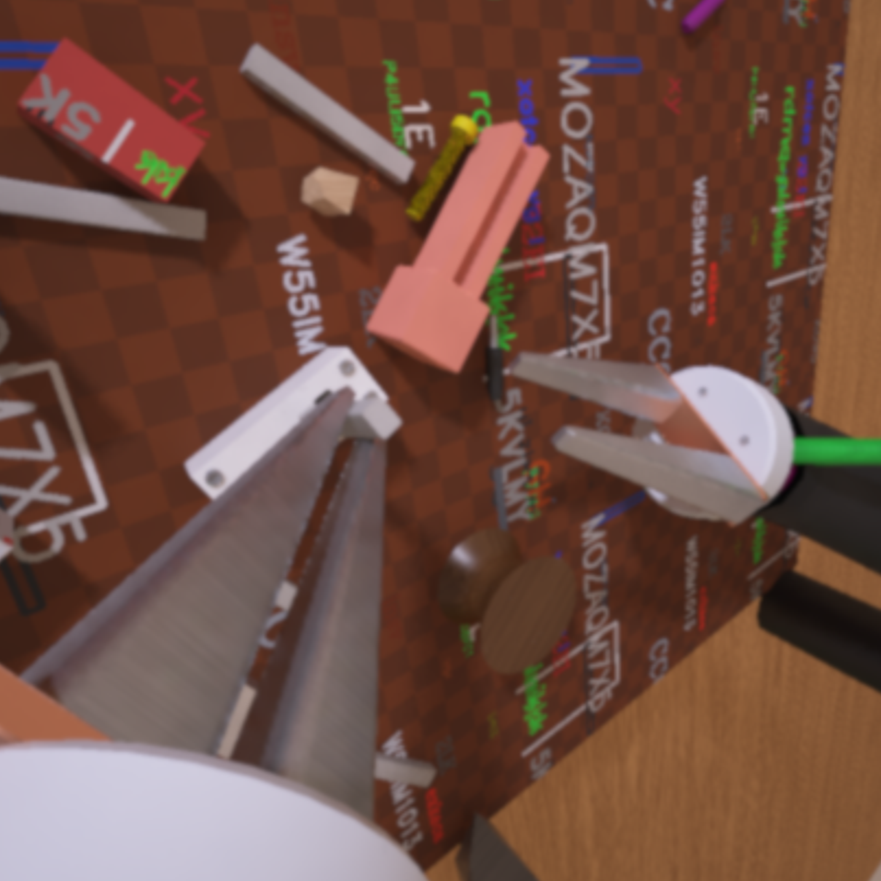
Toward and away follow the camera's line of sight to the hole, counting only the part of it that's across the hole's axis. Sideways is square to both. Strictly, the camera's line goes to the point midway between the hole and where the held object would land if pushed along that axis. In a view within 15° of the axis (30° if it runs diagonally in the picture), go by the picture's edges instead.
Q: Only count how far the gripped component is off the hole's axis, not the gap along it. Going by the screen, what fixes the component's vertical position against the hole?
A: Bring it higher
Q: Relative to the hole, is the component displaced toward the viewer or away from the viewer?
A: Toward the viewer
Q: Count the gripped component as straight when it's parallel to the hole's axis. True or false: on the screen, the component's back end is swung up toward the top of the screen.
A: True
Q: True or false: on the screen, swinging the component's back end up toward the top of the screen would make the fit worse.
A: True
